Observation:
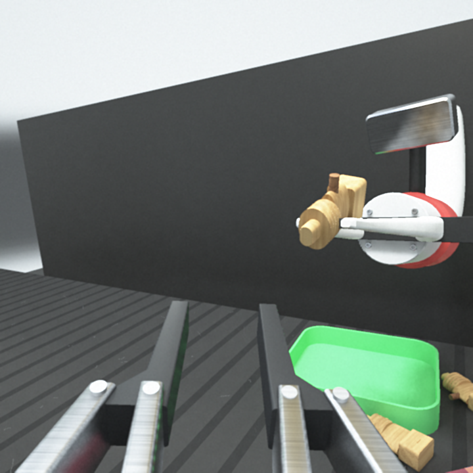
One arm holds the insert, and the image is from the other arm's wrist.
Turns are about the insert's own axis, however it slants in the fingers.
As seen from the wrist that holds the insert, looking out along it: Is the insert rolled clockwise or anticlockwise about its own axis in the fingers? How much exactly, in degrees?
15° anticlockwise
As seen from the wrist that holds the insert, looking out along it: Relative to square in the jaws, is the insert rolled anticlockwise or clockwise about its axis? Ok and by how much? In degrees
15° anticlockwise
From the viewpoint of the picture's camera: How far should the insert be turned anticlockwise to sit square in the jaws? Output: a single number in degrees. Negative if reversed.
15
